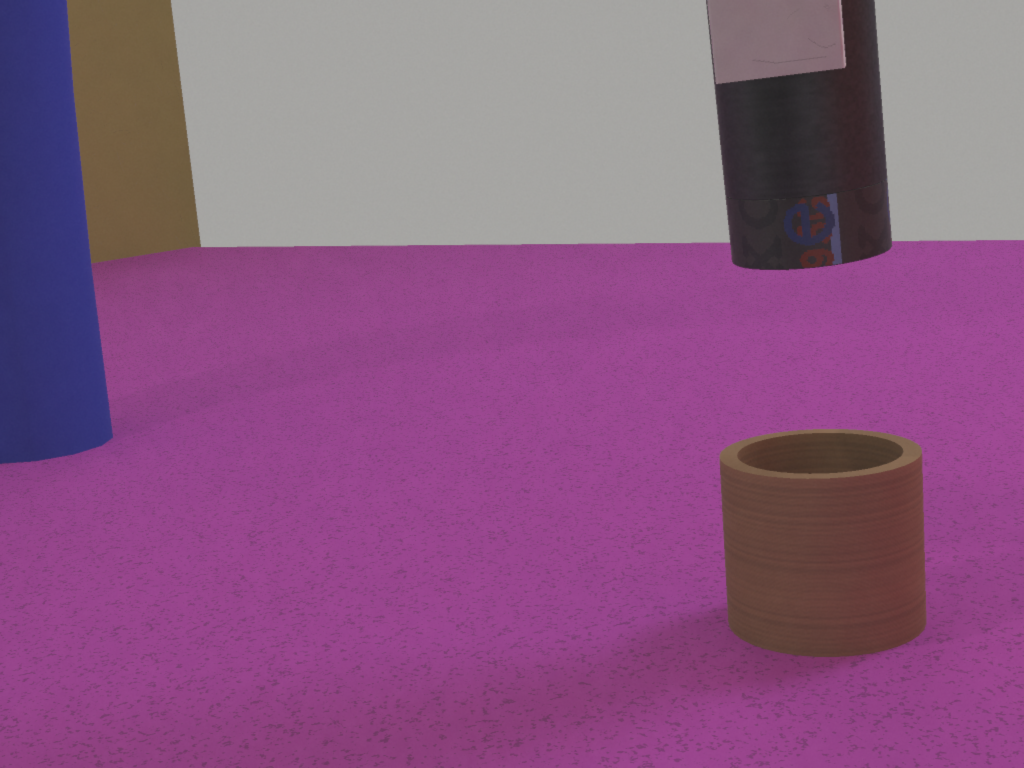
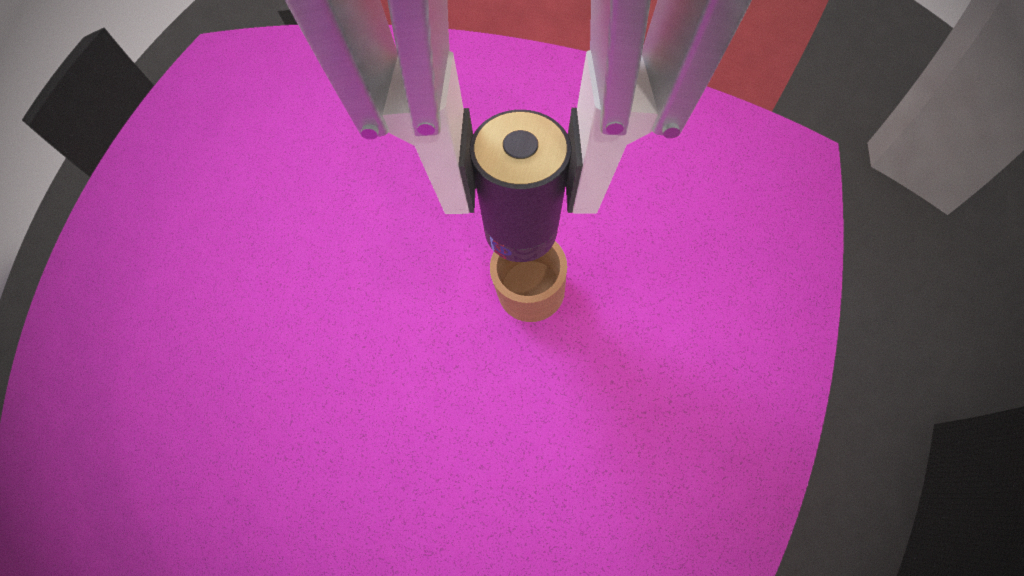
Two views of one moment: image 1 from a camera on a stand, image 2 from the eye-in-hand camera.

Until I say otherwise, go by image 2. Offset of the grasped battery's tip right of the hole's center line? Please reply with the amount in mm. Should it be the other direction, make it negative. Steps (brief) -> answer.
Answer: Tip at (520, 228), hole at (528, 265)
Gap along the axis ≈ 42.4 mm
Pushed straight in, it lands at (525, 266)
Its miss has a component of 2.4 px left
Scale that way ≈ 1.83 px/mm
Offset = 2.4 / 1.83 = 1.3 mm
Answer: -1.3
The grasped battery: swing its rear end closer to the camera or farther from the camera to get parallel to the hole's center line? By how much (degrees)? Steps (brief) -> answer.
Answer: If it were straight, the grasped battery would be seen about 29° from end-on
It's seen about 26° from end-on
Its rear end leans 29 - 26 = 3° closer to the camera, so its tip points farther from the camera
Answer: Farther, 3°
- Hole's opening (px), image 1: (819, 452)
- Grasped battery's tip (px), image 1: (811, 254)
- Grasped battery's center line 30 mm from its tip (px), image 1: (798, 110)
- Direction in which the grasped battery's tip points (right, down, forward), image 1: [0.14, 0.96, 0.24]
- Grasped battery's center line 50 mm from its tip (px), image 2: (520, 164)
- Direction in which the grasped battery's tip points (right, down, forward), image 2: [0.02, 0.31, 0.95]
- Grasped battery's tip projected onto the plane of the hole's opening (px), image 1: (819, 450)
